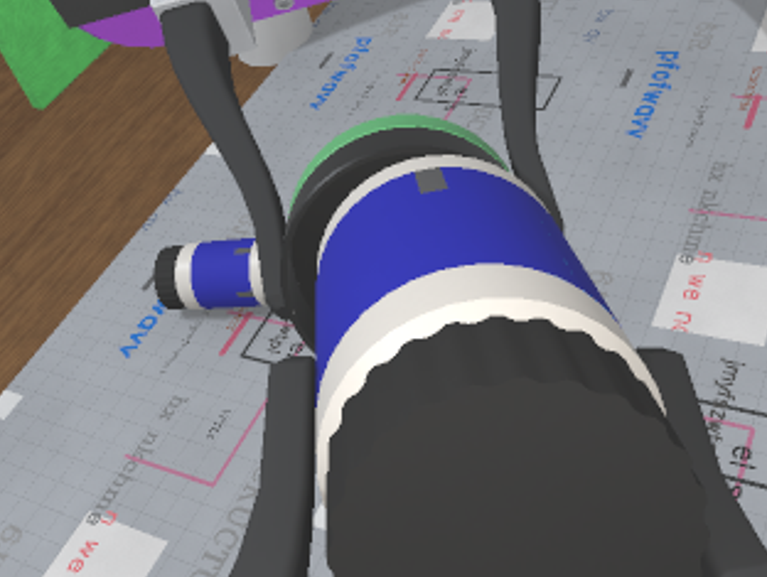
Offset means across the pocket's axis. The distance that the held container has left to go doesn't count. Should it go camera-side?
No.
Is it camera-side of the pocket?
Yes.
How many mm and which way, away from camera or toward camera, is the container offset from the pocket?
6.9 mm toward the camera.
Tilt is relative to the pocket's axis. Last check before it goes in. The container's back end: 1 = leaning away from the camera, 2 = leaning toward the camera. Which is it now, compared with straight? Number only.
1
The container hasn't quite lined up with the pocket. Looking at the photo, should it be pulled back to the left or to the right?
It should be pulled back to the left.
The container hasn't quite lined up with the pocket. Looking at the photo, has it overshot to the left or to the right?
It has overshot to the right.
